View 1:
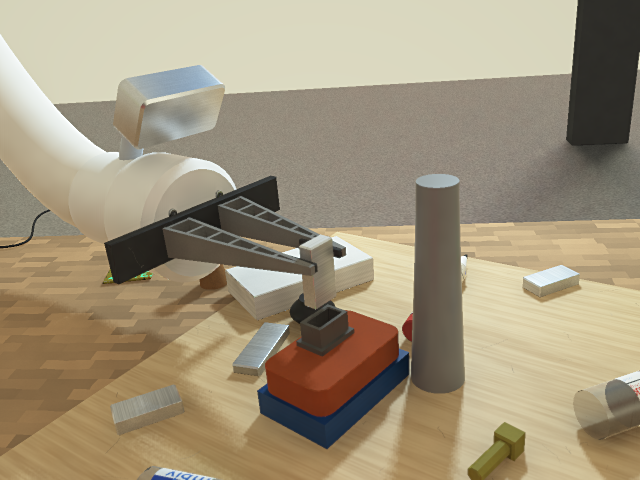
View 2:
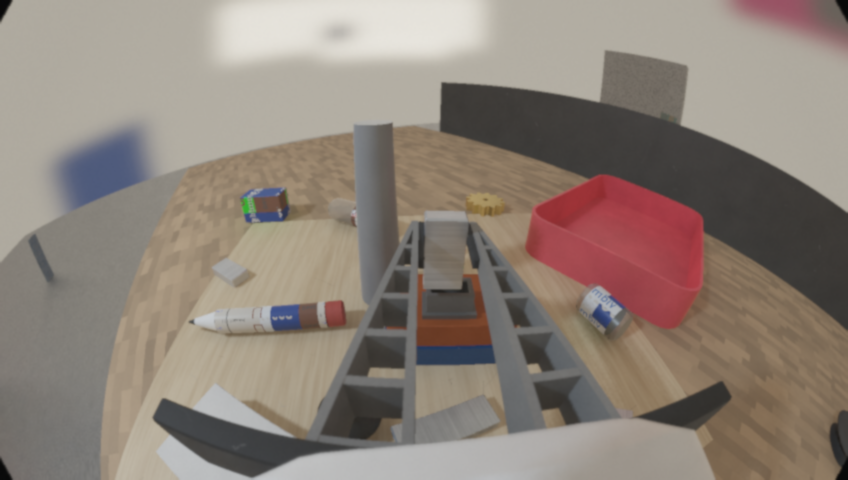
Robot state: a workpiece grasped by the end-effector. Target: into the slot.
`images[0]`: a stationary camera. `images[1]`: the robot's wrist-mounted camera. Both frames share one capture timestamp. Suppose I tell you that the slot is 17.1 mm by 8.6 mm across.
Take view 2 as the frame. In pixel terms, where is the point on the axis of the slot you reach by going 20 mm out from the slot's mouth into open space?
(453,249)

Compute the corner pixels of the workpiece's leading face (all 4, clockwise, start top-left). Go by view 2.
(424,279), (458,279), (460,289), (424,289)

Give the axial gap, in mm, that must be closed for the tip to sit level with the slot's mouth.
5.1 mm

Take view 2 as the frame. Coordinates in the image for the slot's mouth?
(449,286)

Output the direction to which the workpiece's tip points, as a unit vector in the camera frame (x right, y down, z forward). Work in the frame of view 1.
[0.08, 0.91, 0.40]

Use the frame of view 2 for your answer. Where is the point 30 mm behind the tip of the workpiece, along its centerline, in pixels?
(445,223)

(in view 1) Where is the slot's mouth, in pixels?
(323,316)

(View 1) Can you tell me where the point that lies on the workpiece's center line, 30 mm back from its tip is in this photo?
(316,247)

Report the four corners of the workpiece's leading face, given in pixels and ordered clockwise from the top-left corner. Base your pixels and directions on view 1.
(305,306), (325,293), (335,297), (316,310)

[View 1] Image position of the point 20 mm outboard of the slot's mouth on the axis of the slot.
(320,281)

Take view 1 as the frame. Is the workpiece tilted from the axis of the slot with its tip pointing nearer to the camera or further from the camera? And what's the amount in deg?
0°

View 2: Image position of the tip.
(441,284)

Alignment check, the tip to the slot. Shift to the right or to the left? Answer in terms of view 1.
right

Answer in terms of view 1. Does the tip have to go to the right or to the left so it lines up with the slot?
right

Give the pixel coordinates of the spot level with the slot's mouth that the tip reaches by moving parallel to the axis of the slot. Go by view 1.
(321,310)

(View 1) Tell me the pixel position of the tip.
(320,301)

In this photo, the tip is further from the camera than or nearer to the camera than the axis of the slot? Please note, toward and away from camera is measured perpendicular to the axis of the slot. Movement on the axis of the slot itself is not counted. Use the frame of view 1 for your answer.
further

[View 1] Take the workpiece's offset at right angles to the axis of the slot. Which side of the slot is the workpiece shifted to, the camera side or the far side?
The far side, 6.6 mm.

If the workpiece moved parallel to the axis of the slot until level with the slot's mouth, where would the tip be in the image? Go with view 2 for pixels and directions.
(441,293)

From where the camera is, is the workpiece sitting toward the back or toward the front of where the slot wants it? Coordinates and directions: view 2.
front

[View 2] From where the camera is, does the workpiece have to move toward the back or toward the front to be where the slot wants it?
back
